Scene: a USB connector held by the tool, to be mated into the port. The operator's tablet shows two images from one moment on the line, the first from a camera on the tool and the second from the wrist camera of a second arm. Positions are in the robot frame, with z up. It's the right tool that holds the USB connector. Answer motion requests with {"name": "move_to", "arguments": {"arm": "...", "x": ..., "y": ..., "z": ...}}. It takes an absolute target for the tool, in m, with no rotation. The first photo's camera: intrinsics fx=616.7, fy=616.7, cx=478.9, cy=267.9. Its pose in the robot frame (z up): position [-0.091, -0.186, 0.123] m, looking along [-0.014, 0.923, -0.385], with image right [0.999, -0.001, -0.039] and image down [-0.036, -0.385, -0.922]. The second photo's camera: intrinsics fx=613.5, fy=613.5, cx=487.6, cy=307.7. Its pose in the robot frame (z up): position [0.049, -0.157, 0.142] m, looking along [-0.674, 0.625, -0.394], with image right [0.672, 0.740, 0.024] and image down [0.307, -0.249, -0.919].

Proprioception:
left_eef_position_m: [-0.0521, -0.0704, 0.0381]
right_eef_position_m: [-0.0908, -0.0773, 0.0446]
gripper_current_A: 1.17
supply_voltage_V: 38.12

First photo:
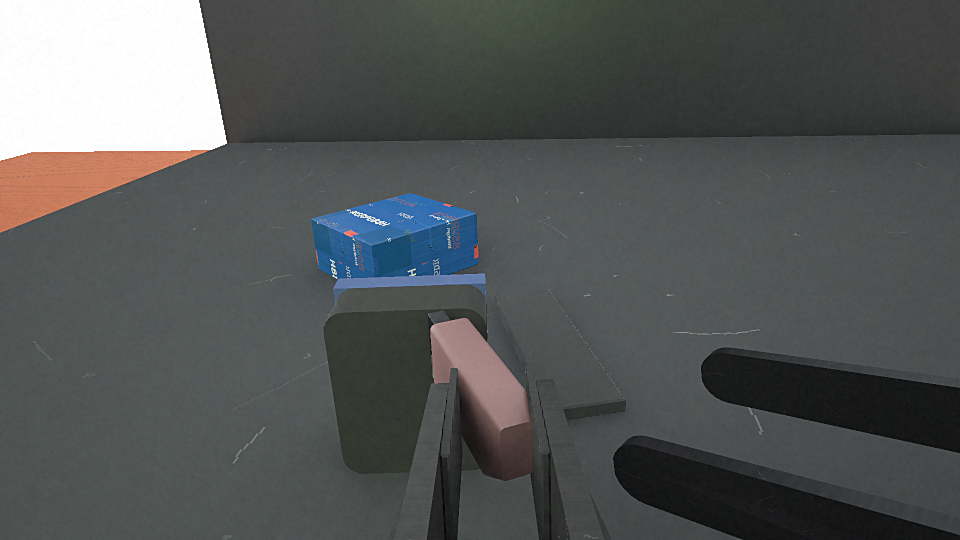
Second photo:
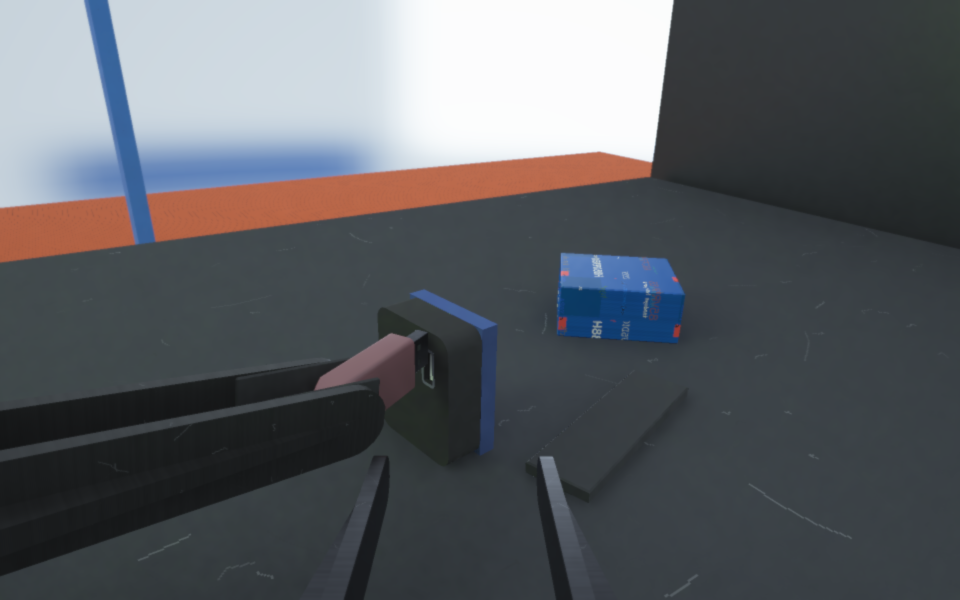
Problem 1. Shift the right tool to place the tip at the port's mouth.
{"name": "move_to", "arguments": {"arm": "right", "x": -0.0893, "y": -0.0764, "z": 0.0366}}
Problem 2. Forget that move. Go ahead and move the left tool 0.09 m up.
{"name": "move_to", "arguments": {"arm": "left", "x": -0.0521, "y": -0.0704, "z": 0.1281}}
